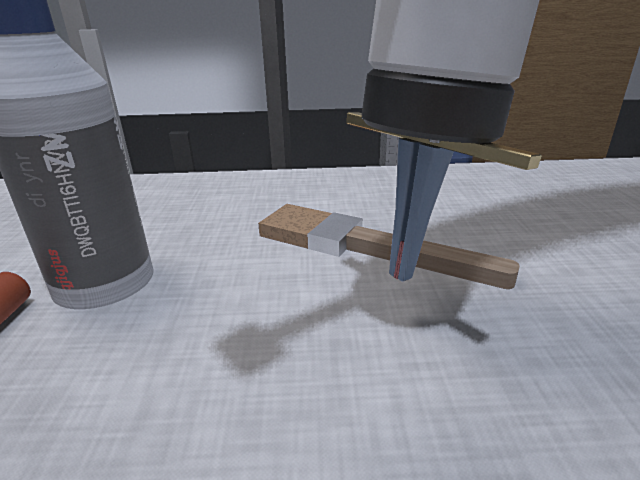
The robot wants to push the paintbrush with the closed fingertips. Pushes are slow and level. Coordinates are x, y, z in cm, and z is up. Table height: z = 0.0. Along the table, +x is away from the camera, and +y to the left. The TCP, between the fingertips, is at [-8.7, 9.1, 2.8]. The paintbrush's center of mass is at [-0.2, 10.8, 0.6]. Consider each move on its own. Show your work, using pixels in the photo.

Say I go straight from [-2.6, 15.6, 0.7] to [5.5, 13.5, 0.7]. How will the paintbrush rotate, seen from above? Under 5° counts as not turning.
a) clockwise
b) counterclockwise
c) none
Center of mass: [357, 238]
Path: [292, 255] to [321, 206]
Looking along the push, its line passes 4.0 cm left of the center of mass.
Pushing on the left turns it clockwise.
Answer: a

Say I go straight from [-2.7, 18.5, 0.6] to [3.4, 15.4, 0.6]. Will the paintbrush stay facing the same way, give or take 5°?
Center of mass: [357, 238]
Path: [250, 258] to [298, 219]
Looking along the push, its line passes 5.7 cm left of the center of mass.
Pushing on the left turns it clockwise.
Answer: No

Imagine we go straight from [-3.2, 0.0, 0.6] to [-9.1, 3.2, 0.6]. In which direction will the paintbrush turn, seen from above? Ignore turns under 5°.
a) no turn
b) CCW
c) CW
Center of mass: [357, 238]
Path: [518, 256] to [502, 311]
Looking along the push, its line passes 10.9 cm left of the center of mass.
Pushing on the left turns it clockwise.
Answer: c

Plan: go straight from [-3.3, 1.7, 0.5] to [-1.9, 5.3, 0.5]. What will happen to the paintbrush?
Center of mass: [357, 238]
Path: [493, 259] to [435, 250]
Looking along the push, its line passes 0.4 cm right of the center of mass.
That leaves almost no lever to turn it.
Answer: It slides along with almost no turn.

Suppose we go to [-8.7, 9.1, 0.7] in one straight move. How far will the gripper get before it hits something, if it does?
Path of the gripper's tip: [400, 277] to [397, 307]
Height above the table: 2.8 cm to 0.7 cm
Nothing is in the way.
Answer: All the way

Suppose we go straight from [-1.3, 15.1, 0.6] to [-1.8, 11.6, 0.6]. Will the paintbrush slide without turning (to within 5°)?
Center of mass: [357, 238]
Path: [300, 248] to [348, 250]
Looking along the push, its line passes 1.7 cm right of the center of mass.
The fingertip meets that side 69° from head-on, so it slides along it, and the force ends up near the center of mass.
Answer: Yes.

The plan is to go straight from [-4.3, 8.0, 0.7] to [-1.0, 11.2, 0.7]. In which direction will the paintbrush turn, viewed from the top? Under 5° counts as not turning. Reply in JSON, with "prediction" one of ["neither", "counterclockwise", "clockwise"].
Center of mass: [357, 238]
Path: [405, 266] to [353, 242]
Looking along the push, its line passes 0.8 cm left of the center of mass.
The fingertip meets that side 73° from head-on, so it slides along it, and the force ends up near the center of mass.
Answer: {"prediction": "neither"}

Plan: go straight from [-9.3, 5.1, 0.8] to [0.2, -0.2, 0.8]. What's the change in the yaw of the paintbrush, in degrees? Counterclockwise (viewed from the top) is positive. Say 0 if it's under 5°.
Center of mass: [357, 238]
Path: [472, 310] to [502, 230]
Looking along the push, its line passes 9.4 cm right of the center of mass.
Pushing on the right turns it counterclockwise.
Answer: 30
